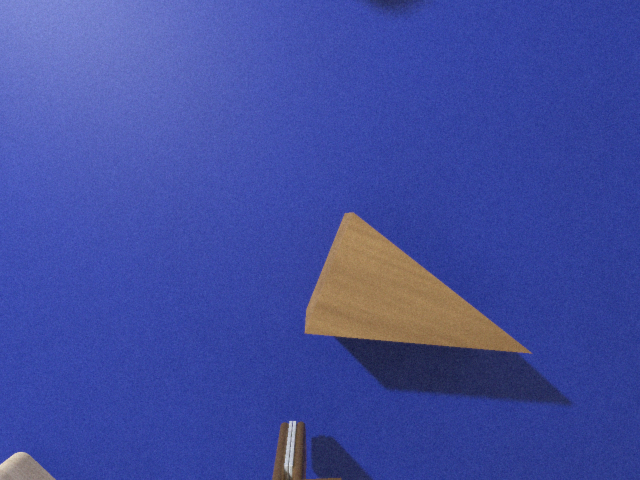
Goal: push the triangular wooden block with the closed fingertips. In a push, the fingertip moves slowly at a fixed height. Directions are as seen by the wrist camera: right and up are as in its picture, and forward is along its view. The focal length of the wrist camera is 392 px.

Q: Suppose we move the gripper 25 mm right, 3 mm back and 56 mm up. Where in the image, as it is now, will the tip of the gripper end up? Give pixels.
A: (361, 292)

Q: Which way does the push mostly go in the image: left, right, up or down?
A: up

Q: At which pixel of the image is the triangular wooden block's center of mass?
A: (387, 290)

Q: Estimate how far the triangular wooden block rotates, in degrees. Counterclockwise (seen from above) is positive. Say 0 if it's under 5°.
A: -24

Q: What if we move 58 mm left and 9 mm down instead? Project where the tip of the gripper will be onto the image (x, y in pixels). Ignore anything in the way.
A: (139, 462)

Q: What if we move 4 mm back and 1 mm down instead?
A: (292, 447)
